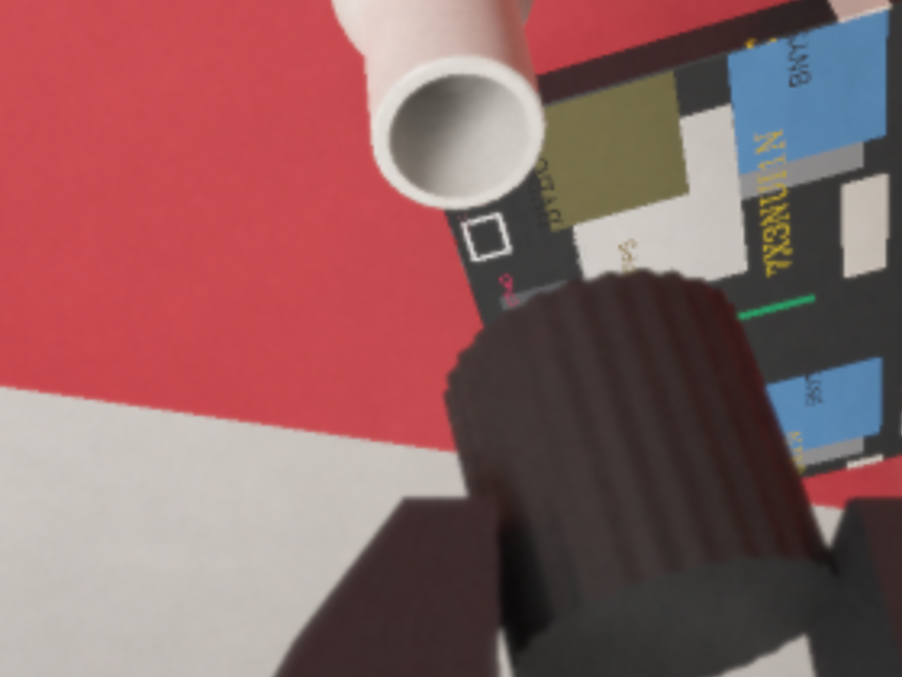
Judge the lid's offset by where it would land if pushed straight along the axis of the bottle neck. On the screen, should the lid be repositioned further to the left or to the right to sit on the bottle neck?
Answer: It should be repositioned further to the left.

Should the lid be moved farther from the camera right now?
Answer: No

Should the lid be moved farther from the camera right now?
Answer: No

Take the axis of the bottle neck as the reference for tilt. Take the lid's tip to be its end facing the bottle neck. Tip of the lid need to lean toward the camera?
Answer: No

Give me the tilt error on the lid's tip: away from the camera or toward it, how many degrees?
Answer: Toward the camera, 12°

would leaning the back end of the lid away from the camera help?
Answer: no

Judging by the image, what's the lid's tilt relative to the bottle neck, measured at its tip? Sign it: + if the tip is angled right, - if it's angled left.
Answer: -5°

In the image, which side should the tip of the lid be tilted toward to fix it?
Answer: Right
